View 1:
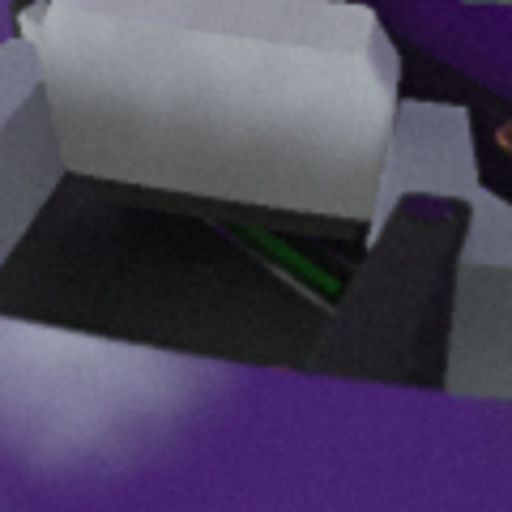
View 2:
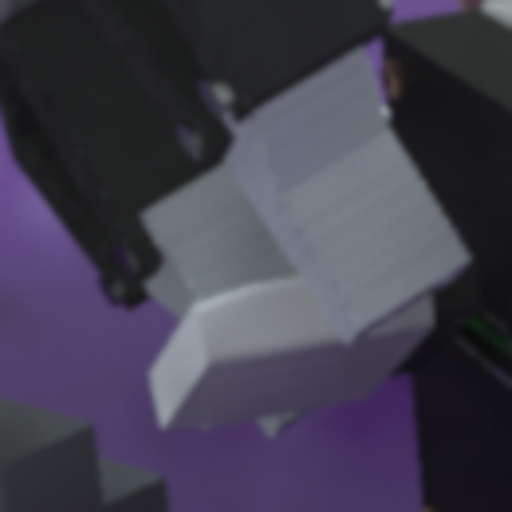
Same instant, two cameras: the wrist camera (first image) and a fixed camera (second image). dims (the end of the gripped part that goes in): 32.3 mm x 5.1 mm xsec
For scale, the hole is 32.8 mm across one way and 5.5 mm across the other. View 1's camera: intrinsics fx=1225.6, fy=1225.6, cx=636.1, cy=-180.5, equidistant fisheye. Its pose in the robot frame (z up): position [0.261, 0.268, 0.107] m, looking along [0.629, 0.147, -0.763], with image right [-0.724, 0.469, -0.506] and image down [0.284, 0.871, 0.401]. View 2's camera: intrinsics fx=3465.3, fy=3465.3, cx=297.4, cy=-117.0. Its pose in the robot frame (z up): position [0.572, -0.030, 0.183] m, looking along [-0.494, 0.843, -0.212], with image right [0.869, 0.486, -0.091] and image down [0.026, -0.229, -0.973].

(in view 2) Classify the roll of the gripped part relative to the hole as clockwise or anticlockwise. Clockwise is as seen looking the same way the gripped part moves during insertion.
Anticlockwise

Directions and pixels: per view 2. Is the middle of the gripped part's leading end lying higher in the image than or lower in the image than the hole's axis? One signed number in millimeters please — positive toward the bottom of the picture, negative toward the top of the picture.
0

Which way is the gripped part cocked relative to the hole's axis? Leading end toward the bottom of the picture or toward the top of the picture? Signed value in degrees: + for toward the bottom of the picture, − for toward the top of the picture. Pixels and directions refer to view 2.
1

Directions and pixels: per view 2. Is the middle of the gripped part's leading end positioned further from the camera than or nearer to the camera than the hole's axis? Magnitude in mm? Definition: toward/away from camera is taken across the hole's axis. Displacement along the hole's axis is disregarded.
Nearer, 3 mm

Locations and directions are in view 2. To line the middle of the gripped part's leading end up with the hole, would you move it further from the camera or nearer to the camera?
Further
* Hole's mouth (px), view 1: [254, 225]
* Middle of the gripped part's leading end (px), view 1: [229, 206]
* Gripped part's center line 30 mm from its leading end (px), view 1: [212, 24]
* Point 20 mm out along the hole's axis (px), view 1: [241, 112]
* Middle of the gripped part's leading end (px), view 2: [447, 319]
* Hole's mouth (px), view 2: [462, 318]
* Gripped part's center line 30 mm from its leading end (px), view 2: [196, 365]
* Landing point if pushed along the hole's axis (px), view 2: [469, 314]
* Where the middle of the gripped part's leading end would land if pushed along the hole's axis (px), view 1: [231, 220]

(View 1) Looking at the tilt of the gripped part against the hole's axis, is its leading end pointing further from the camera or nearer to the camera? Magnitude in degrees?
Further, 1°

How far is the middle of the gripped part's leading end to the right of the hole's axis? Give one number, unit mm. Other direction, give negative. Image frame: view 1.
-3

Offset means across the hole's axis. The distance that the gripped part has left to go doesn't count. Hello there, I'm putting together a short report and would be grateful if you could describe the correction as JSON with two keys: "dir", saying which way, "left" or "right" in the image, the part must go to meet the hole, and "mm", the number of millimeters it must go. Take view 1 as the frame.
{"dir": "right", "mm": 3}
